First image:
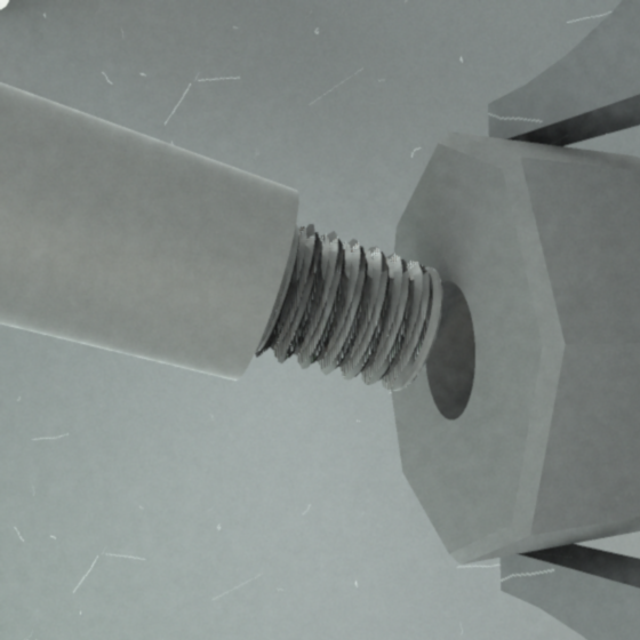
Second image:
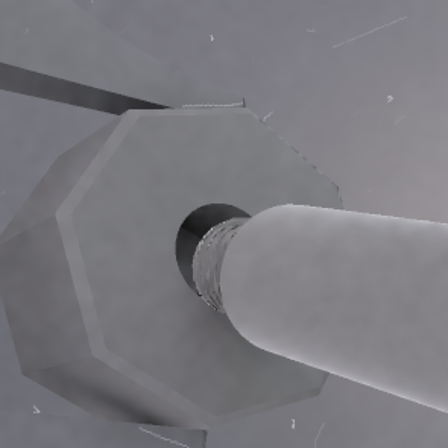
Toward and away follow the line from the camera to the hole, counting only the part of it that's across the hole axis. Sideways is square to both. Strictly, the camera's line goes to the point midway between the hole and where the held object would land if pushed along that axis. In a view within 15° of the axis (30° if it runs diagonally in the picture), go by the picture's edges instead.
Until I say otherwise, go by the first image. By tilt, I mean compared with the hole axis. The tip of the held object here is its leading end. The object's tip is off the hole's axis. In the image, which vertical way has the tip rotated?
Down
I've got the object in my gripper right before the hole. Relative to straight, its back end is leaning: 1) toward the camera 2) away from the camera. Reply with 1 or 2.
1
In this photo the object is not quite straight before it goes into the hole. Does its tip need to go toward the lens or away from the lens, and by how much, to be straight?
Toward the lens, 2°
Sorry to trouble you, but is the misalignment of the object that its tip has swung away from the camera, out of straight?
Yes
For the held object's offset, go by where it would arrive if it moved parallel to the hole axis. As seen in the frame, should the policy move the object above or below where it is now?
Below
